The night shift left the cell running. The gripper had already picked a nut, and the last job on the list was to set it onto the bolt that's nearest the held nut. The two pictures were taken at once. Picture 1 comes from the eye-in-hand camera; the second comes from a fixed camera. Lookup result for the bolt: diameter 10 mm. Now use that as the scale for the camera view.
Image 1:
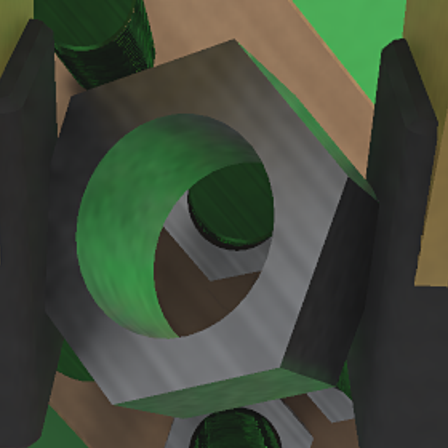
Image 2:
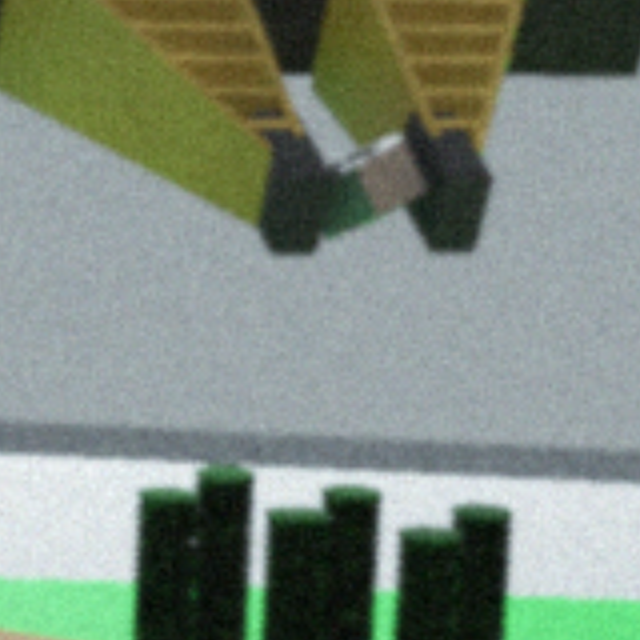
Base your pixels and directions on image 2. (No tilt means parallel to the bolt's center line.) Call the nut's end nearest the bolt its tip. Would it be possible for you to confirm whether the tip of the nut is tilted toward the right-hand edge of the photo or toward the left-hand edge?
It is tilted toward the right-hand edge.
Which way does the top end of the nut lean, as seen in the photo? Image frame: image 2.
Left
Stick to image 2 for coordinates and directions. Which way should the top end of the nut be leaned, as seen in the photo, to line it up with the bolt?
Right
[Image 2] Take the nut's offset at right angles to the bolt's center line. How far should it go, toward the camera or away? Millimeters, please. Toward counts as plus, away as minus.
-6.1 mm
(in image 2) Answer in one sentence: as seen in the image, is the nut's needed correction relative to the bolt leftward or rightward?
Its needed correction is leftward.
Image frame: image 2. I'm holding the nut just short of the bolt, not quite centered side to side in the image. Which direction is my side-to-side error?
Rightward.
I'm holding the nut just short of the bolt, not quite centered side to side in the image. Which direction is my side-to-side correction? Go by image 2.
Leftward.
